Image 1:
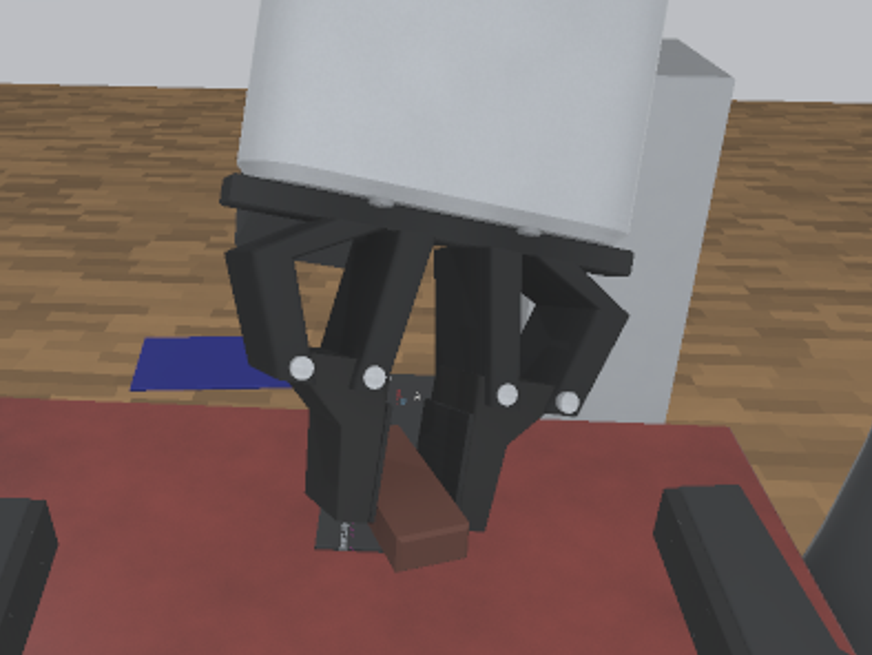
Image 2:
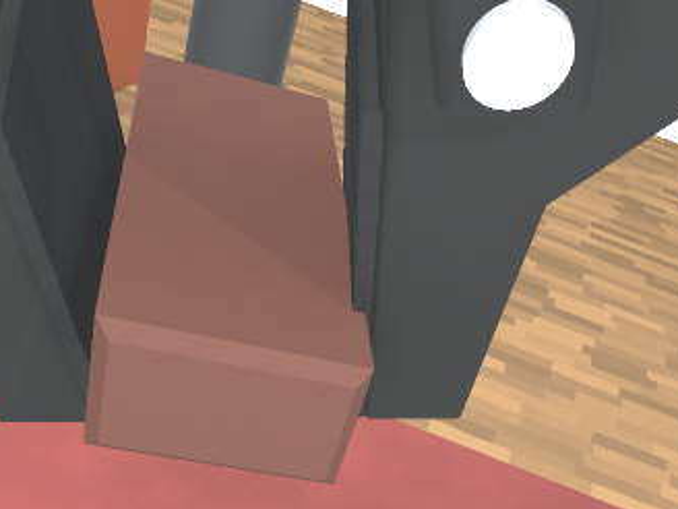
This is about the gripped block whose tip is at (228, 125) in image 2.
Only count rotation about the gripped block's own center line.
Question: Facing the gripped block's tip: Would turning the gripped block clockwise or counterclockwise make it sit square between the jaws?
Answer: Clockwise
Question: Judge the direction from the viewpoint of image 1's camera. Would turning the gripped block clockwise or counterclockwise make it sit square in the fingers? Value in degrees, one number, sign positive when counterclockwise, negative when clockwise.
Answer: -15
